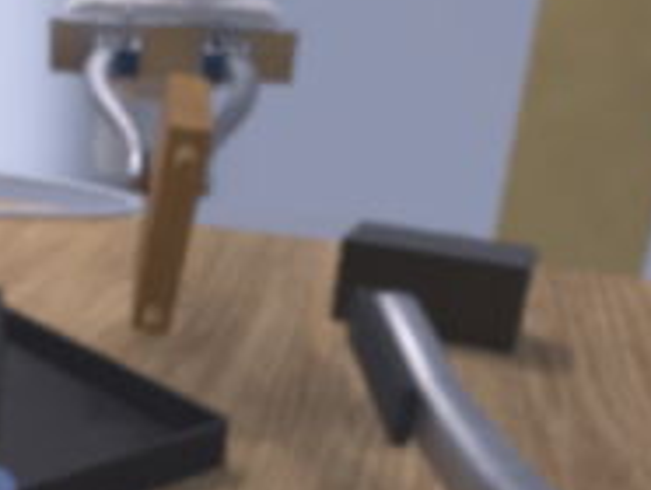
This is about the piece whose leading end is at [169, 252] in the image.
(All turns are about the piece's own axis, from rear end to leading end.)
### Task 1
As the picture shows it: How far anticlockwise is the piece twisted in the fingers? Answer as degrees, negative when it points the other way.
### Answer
-6
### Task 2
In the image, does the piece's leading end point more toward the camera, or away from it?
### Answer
Toward
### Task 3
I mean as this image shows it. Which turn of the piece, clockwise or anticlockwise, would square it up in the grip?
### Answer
Anticlockwise
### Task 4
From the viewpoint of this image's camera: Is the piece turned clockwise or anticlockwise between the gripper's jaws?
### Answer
Clockwise
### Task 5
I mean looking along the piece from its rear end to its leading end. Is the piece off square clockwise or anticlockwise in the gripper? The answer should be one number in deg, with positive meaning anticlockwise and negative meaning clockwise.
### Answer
+6
